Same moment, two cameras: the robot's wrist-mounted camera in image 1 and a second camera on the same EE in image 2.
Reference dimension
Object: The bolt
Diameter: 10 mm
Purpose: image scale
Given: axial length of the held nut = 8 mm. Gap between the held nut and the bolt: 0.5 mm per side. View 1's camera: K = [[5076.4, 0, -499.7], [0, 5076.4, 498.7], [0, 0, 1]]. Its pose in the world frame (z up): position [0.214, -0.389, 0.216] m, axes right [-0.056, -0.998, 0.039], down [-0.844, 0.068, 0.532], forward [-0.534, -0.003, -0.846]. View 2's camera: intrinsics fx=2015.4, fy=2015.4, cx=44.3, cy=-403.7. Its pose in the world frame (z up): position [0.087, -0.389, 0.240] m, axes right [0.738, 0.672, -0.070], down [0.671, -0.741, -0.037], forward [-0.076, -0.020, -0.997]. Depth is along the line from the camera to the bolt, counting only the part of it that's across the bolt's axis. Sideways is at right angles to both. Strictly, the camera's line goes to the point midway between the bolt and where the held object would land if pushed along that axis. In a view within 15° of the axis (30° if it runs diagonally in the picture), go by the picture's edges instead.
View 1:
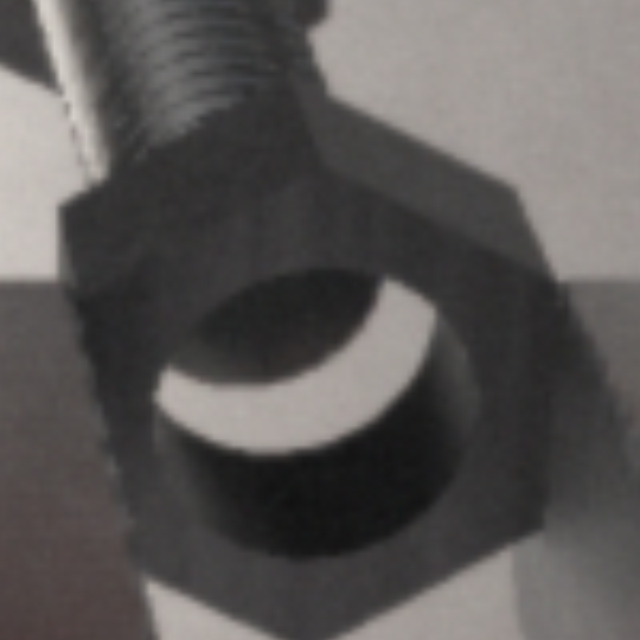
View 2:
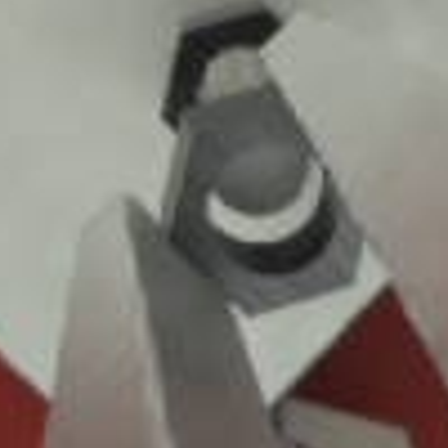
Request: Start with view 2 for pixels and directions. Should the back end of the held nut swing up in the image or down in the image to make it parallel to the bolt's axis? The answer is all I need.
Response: Up

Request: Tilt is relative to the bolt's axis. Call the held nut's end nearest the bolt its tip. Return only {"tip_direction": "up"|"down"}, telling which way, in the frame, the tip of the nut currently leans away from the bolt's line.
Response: {"tip_direction": "up"}

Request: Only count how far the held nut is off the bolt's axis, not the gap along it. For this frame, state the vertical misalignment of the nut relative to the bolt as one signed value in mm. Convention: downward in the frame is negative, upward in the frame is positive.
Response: -0.6 mm

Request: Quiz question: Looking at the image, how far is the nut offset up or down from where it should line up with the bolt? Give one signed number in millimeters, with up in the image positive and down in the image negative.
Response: -0.6 mm
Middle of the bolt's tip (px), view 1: (254, 278)
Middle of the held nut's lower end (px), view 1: (280, 312)
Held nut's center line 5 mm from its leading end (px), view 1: (300, 372)
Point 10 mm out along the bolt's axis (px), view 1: (302, 422)
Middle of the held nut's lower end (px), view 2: (259, 180)
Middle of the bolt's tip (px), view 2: (256, 163)
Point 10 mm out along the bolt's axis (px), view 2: (260, 192)
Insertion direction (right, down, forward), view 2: [0.07, 0.04, 1.00]
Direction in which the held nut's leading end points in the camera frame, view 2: [-0.03, -0.01, 1.00]
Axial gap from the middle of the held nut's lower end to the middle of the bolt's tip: 3.5 mm
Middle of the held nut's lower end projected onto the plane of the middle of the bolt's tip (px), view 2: (258, 170)
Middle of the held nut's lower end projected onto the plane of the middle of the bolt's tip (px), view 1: (264, 264)
